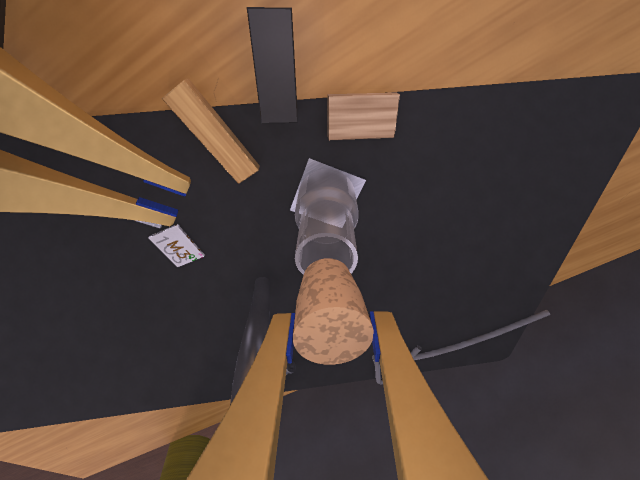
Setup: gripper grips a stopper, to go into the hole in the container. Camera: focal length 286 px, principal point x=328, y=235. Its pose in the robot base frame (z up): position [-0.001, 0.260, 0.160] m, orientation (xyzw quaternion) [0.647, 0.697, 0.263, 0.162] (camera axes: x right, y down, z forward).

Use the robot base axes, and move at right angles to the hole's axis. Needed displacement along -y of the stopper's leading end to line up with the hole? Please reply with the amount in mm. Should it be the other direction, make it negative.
0.2
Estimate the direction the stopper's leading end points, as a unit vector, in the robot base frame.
[0.11, 0.05, -0.99]
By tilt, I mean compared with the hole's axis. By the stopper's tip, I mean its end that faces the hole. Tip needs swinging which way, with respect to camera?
Toward the camera.
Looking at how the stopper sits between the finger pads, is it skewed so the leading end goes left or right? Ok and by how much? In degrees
left, 4°
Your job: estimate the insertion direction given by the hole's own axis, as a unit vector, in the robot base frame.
[0.03, 0.12, -0.99]
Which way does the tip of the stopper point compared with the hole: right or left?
Left
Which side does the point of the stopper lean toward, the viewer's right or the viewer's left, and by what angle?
The viewer's left, 4°
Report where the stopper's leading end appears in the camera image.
x=326, y=278
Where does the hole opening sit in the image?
x=326, y=259
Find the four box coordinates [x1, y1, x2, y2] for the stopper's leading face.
[303, 258, 350, 296]
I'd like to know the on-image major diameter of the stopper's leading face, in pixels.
47 px
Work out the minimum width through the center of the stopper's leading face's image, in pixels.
37 px
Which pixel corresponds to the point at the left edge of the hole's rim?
x=299, y=259
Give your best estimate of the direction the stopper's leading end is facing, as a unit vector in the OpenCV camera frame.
[-0.07, -0.48, 0.87]
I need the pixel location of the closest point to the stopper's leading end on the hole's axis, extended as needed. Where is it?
x=326, y=280
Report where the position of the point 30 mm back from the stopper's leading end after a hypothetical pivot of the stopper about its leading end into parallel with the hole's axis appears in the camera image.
x=326, y=334
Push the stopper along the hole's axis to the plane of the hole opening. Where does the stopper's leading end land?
x=326, y=257
